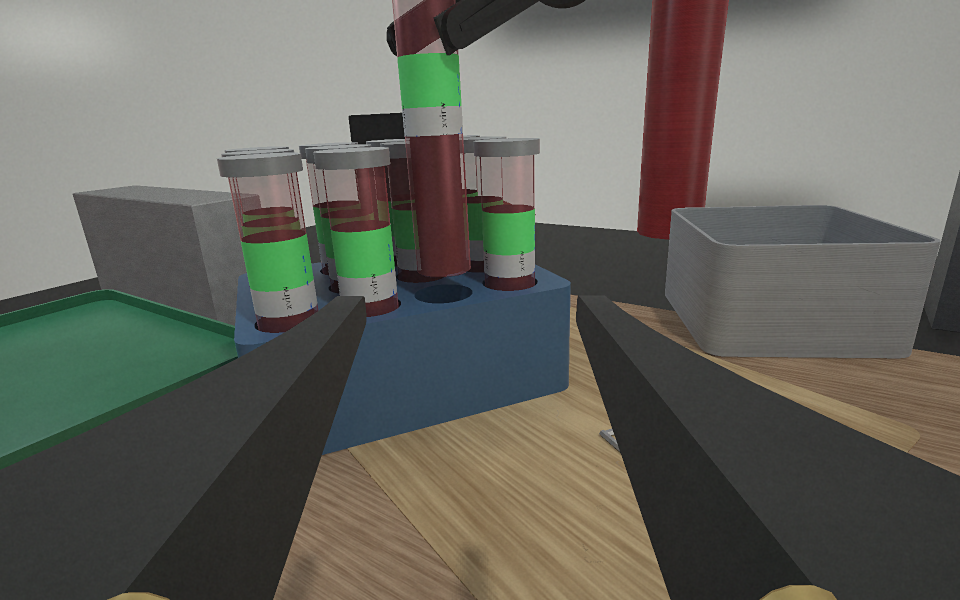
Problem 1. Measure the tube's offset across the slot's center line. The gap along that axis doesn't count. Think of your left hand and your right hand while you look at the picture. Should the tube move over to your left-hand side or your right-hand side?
It should move over to the left-hand side.
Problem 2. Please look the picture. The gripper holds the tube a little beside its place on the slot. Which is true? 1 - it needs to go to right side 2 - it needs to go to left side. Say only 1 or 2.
2
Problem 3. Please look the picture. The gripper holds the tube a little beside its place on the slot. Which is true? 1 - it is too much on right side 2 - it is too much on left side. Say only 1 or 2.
1
